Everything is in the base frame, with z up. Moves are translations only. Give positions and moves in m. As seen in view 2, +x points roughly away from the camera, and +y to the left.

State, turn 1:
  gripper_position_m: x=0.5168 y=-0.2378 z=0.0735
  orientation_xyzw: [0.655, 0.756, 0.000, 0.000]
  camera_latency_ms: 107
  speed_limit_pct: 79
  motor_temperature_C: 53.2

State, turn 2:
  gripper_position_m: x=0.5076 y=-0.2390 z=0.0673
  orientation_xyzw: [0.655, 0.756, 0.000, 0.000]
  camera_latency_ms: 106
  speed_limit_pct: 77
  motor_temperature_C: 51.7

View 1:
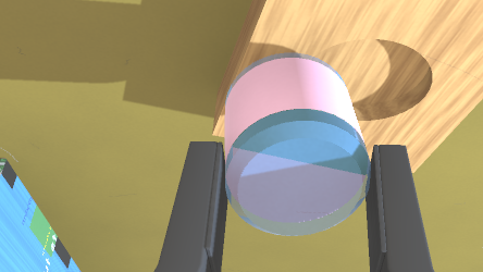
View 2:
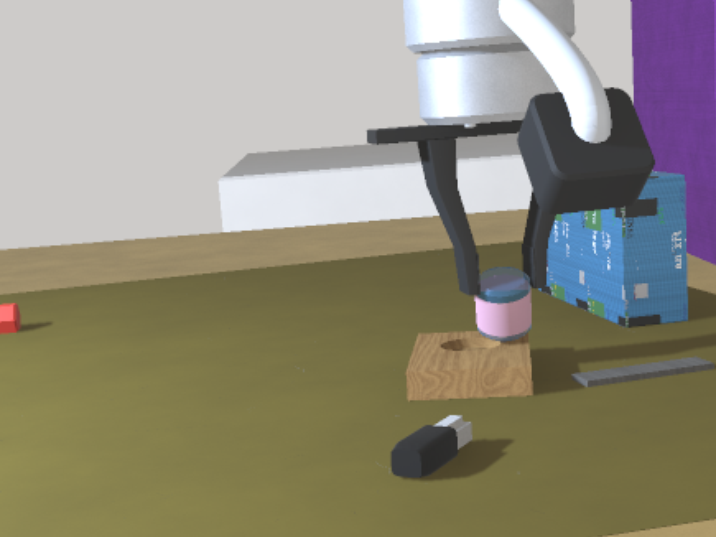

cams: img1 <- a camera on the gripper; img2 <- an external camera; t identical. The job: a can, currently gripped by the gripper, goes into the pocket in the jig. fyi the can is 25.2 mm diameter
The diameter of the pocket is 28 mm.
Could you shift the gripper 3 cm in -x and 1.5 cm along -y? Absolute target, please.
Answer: x=0.4776 y=-0.2540 z=0.0673
